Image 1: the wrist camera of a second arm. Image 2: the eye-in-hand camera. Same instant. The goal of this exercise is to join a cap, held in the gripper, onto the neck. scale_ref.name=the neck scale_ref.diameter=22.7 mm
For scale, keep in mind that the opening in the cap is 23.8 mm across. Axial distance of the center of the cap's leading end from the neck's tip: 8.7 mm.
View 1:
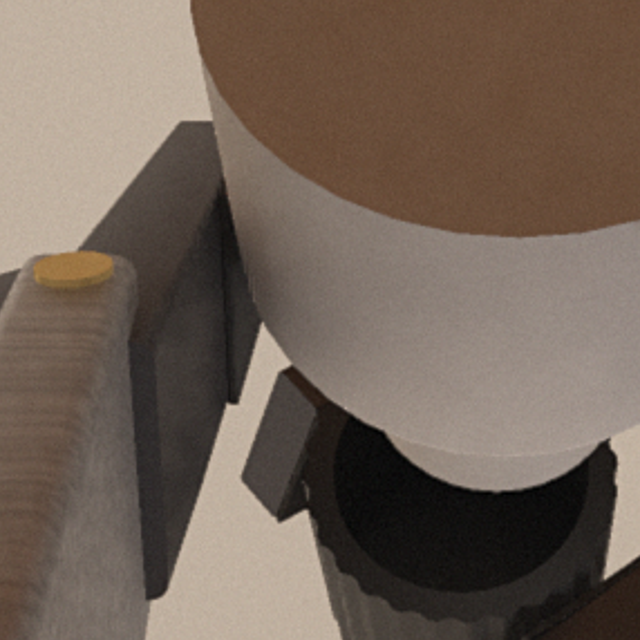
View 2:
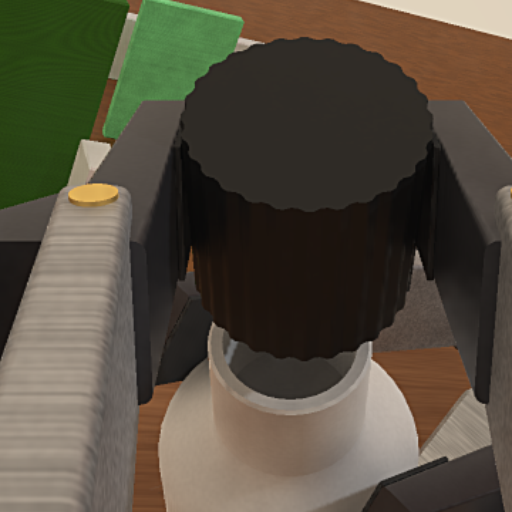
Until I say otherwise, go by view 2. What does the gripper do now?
Shift the cap 1.6 mm to the left and 5.6 mm toward the viewer. Then slide it straight on.
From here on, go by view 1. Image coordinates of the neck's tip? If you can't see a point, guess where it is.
(494, 376)
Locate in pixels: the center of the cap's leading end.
(460, 468)
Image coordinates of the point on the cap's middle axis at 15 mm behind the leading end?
(463, 529)
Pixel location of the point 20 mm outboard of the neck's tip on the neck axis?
(490, 470)
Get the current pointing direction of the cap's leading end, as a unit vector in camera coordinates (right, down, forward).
[-0.02, -0.57, -0.82]
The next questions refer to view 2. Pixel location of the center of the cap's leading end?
(302, 268)
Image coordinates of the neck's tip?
(289, 340)
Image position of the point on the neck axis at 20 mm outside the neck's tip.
(291, 245)
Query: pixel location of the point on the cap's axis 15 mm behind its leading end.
(304, 193)
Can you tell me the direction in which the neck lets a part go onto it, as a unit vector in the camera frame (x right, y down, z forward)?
[0.00, 0.73, 0.69]
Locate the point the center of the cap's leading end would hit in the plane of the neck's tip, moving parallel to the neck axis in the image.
(301, 307)
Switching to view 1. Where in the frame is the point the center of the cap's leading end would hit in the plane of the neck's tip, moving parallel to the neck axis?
(460, 426)
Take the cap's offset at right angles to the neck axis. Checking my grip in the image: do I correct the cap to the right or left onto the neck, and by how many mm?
Right, 2.9 mm
